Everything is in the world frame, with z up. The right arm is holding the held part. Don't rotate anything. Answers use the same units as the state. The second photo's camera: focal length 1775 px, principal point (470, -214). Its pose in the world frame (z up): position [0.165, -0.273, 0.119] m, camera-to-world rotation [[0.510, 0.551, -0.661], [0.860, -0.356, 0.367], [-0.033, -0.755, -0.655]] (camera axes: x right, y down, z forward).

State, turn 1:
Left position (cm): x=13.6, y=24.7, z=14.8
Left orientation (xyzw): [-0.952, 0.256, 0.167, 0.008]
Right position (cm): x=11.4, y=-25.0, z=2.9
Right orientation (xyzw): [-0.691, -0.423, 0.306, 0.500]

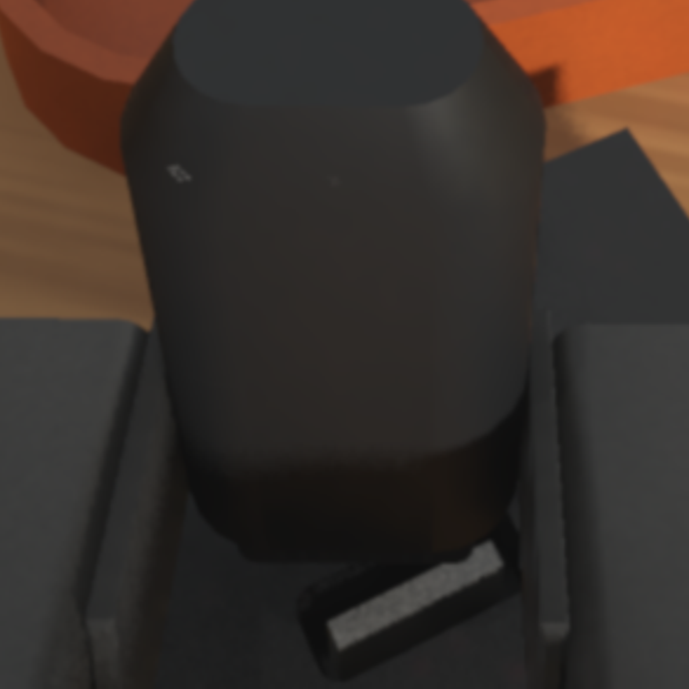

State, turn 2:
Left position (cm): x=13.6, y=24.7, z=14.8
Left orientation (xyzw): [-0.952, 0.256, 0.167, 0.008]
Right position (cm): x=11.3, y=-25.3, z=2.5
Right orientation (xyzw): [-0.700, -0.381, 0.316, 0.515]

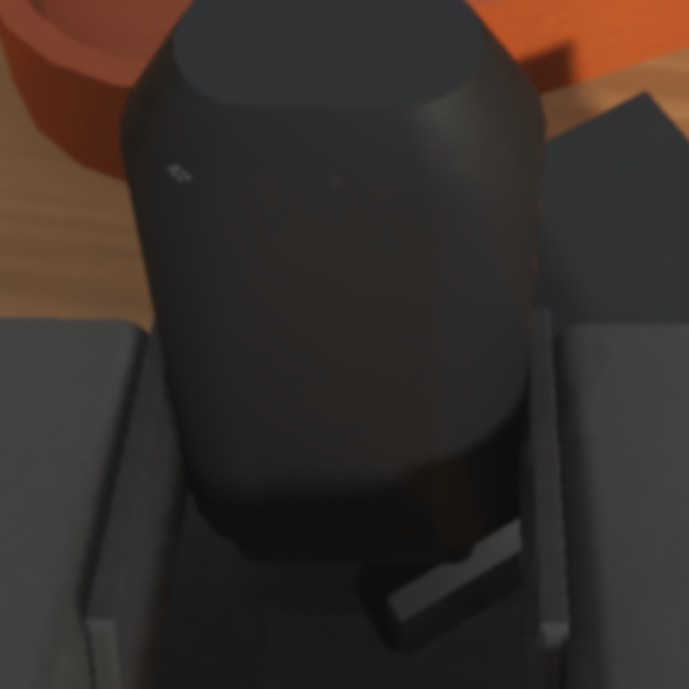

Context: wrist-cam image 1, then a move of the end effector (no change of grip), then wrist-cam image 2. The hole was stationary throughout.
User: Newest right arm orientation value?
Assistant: [-0.700, -0.381, 0.316, 0.515]
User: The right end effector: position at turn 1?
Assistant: x=11.4, y=-25.0, z=2.9
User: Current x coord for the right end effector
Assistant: 11.3
